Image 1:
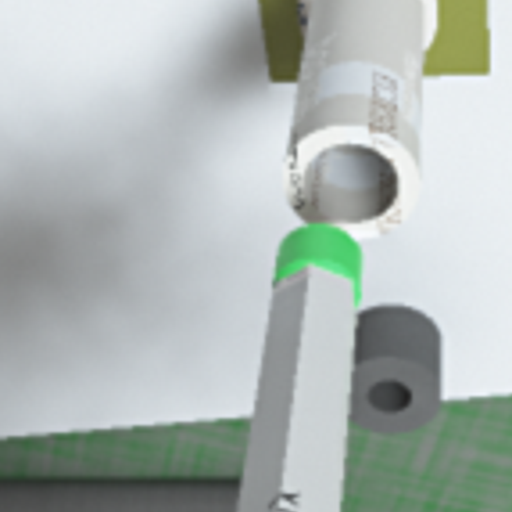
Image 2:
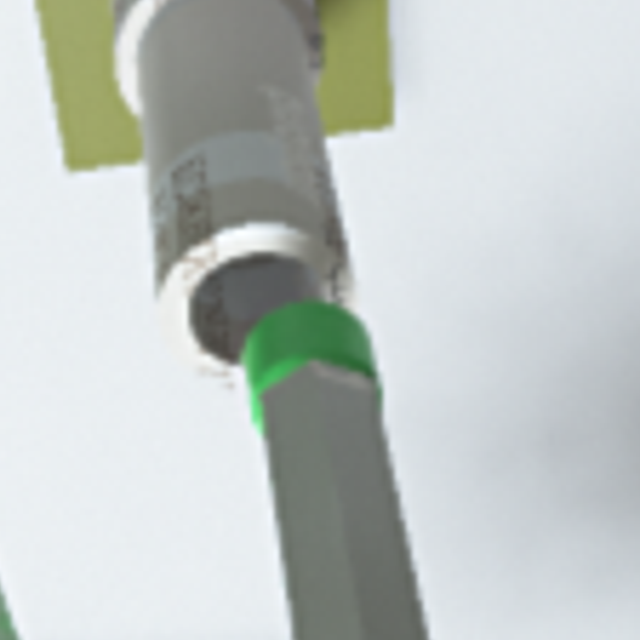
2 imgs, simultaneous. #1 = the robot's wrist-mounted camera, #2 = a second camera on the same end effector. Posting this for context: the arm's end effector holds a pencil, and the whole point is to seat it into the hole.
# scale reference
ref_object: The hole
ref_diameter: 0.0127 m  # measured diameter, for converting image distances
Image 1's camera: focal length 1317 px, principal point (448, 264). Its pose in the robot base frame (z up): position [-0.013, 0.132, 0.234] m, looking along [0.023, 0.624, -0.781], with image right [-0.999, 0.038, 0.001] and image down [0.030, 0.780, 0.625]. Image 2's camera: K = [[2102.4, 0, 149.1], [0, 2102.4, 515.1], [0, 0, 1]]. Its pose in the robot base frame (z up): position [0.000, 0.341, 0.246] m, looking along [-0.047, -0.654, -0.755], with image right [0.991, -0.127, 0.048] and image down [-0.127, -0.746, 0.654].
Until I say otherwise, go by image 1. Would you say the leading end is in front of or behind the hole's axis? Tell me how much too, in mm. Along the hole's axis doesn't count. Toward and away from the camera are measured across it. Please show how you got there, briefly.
Image 1: leading end at (321, 253), hole at (351, 184)
Image 2: leading end at (306, 346), hole at (258, 311)
Let g be the gap along the axis, d the offset away from image 1's camera, and s the offset to the right in image 1
s ≈ -2.9 mm
In image 1 it looks 9.0 mm out along the axis: 0.58 g + 0.81 d + 0.01 s = 9.0
In image 2 it looks 3.6 mm out along the axis: 0.58 g - 0.79 d - 0.17 s = 3.6
Solving: g = 10.4 mm, d = 3.7 mm
So: 3.7 mm behind
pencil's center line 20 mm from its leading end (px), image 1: (307, 362)
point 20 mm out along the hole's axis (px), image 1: (341, 281)
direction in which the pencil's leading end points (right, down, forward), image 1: [0.00, -0.62, 0.78]
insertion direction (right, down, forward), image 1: [0.00, -0.62, 0.78]
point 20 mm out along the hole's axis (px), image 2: (279, 452)
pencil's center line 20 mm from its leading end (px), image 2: (334, 500)
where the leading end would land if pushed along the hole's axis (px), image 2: (294, 277)
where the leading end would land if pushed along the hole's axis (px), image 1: (326, 204)
